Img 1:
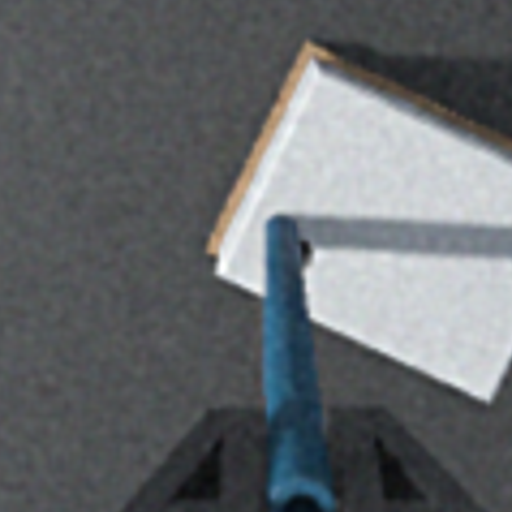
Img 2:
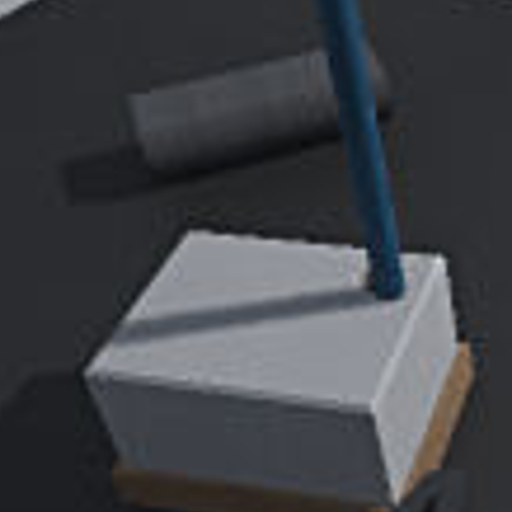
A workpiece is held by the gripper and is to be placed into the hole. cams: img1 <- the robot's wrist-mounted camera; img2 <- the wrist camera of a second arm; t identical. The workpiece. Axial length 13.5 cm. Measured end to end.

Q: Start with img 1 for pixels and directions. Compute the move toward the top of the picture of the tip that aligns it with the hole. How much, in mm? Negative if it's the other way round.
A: -5.0

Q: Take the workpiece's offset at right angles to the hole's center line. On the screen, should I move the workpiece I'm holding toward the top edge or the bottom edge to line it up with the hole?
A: bottom

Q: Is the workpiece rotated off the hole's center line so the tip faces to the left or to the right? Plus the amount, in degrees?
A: 0 degrees
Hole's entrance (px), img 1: x=296, y=256
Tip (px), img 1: x=280, y=229
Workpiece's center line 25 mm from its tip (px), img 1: x=282, y=258
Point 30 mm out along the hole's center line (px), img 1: x=301, y=294
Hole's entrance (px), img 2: x=372, y=278
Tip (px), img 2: x=390, y=291
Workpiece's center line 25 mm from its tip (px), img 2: x=370, y=185
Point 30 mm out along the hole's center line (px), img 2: x=347, y=150
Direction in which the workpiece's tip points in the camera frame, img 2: [0.07, 0.77, 0.63]
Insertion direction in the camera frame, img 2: [0.07, 0.77, 0.63]
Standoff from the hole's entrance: 0.1 mm
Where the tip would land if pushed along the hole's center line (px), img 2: x=390, y=292
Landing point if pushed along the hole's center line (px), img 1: x=280, y=229
